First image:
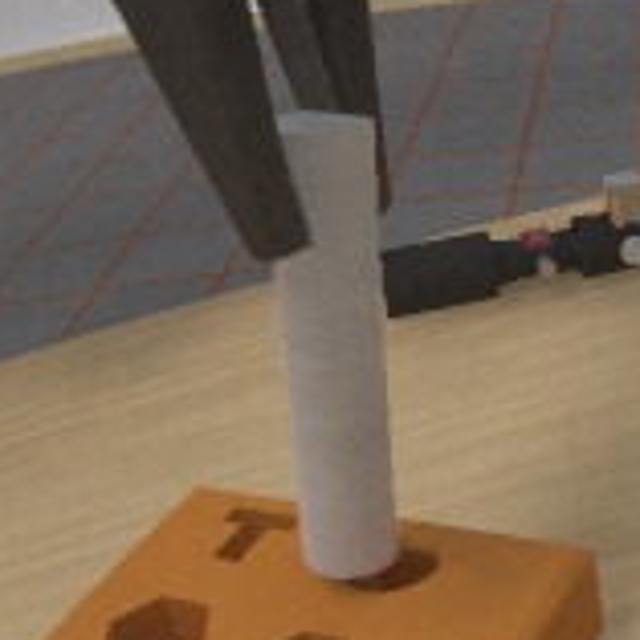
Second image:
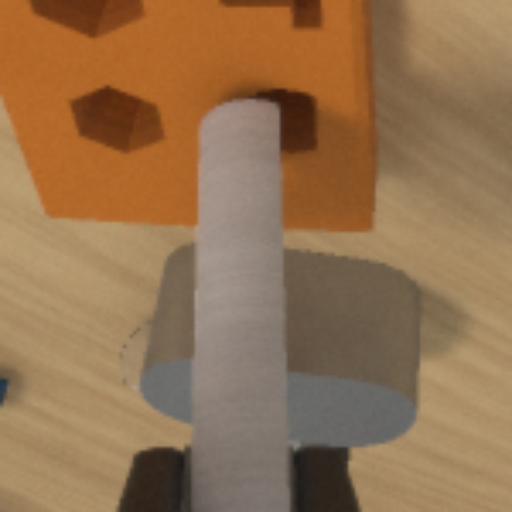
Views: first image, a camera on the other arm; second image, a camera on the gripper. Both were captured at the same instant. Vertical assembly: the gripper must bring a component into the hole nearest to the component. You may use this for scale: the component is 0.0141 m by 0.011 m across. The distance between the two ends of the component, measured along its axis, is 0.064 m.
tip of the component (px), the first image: (351, 553)
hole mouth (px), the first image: (390, 560)
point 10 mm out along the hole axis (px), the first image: (378, 504)
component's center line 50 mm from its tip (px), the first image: (325, 226)
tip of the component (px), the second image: (249, 130)
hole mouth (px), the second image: (285, 125)
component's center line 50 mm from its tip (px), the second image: (251, 462)
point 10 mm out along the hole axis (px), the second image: (278, 179)
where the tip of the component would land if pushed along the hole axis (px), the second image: (252, 109)
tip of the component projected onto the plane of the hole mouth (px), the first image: (356, 574)
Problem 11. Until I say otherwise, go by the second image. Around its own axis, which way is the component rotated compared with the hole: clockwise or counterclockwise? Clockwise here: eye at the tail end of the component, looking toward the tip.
clockwise
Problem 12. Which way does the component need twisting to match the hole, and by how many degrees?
Counterclockwise, 7°
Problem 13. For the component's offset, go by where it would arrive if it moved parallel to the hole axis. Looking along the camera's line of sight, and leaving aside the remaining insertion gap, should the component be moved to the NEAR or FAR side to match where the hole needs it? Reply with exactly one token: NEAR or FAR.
FAR
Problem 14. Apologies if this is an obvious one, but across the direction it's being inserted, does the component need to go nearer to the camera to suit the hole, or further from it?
further
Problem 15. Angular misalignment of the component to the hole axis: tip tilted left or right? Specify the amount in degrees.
left, 7 degrees
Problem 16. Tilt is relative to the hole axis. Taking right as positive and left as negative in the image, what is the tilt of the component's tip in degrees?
-7°
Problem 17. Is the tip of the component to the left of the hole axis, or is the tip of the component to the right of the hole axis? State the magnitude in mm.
left, 5 mm
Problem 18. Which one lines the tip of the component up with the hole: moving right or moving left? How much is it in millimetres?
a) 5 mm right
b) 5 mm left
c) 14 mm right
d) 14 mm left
a
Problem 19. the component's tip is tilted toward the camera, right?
yes
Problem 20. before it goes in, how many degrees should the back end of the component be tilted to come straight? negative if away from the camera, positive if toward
+2°
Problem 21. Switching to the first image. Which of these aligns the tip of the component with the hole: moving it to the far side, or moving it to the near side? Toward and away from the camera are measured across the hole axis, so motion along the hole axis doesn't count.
far side
